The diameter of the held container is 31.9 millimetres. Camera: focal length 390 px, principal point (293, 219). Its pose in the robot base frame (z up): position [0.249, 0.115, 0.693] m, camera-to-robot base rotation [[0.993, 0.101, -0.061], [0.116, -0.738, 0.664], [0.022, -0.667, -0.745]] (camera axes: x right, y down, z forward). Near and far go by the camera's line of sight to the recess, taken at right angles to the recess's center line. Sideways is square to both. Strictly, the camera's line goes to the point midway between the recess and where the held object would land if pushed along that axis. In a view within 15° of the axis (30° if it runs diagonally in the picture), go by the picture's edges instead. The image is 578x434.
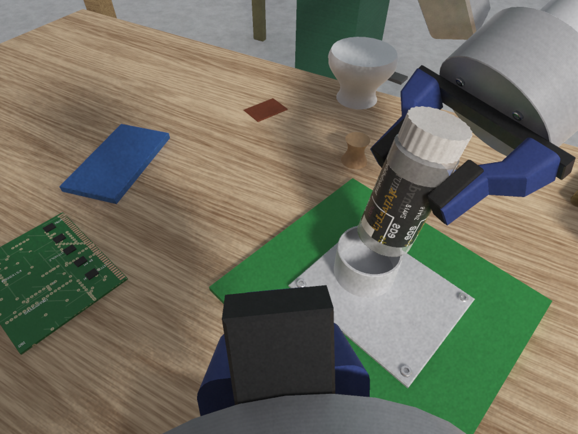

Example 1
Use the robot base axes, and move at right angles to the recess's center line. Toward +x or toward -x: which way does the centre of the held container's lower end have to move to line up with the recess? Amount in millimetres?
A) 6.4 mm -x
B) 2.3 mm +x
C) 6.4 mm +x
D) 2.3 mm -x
A
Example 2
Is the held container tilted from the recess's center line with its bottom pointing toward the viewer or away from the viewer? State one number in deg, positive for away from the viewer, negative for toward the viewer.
-9
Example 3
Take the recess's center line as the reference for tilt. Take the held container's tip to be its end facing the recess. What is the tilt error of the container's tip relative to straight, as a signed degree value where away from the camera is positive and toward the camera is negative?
-9°
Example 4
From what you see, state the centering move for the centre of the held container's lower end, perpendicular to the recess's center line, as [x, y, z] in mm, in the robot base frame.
[-6.4, -3.8, 0.0]
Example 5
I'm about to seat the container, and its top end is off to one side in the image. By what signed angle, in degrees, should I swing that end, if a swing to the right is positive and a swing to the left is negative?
-7°
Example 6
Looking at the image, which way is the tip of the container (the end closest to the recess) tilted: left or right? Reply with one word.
left
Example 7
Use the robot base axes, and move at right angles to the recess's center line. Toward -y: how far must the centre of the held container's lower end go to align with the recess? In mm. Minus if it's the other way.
3.8
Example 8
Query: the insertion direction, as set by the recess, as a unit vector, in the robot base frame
[0.00, 0.00, -1.00]
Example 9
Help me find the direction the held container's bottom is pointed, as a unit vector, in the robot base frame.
[-0.16, -0.12, -0.98]
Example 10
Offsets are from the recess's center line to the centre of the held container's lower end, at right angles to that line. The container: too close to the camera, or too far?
Too far
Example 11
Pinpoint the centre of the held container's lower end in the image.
(382, 238)
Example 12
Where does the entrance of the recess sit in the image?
(370, 249)
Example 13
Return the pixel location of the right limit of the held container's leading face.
(405, 247)
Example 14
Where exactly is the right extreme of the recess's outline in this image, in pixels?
(400, 258)
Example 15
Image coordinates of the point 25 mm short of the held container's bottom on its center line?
(398, 206)
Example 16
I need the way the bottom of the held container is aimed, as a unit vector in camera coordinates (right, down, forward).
[-0.19, 0.73, 0.66]
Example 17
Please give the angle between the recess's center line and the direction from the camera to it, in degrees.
39 degrees
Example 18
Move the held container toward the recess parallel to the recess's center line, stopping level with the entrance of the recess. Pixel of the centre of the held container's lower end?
(380, 245)
